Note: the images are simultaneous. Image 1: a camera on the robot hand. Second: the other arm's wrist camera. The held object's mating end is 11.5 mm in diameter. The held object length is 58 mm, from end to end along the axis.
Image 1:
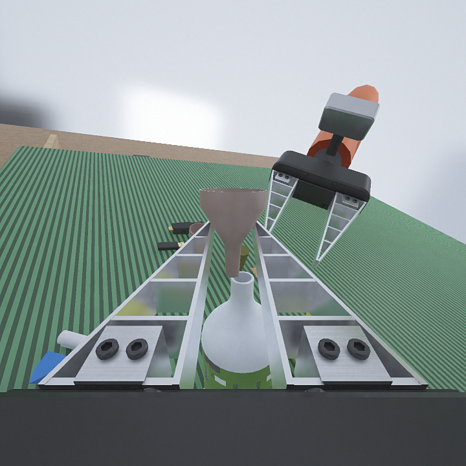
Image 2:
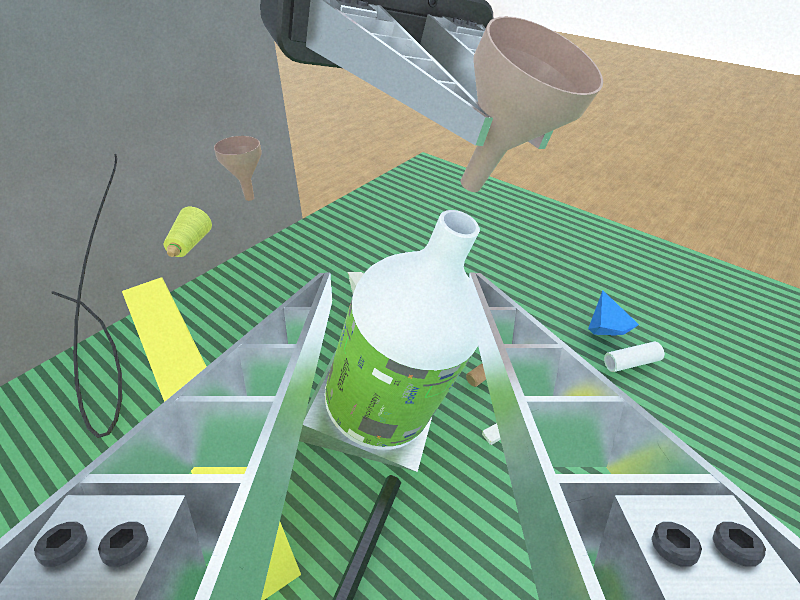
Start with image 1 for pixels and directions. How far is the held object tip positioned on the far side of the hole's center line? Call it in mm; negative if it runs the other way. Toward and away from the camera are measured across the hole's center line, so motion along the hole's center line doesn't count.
-13
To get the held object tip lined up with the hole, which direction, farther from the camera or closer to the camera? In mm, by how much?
13 mm farther
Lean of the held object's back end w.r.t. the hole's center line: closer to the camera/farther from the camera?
Farther
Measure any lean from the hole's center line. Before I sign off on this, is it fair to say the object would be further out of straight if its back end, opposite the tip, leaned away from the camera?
Yes
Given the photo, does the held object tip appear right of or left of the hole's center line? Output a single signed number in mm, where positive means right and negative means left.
-7
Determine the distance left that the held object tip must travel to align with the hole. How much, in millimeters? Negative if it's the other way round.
-7
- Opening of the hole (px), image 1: (242, 277)
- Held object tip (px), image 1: (232, 274)
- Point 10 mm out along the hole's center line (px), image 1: (242, 265)
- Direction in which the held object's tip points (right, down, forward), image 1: [-0.01, 0.97, 0.24]
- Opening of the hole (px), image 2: (459, 222)
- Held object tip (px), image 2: (470, 184)
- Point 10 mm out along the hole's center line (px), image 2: (468, 203)
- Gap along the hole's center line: 10 mm
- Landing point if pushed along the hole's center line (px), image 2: (461, 203)
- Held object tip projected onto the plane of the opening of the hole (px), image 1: (232, 286)
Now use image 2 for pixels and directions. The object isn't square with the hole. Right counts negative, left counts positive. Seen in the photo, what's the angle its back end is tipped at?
-5°
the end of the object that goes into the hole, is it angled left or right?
left
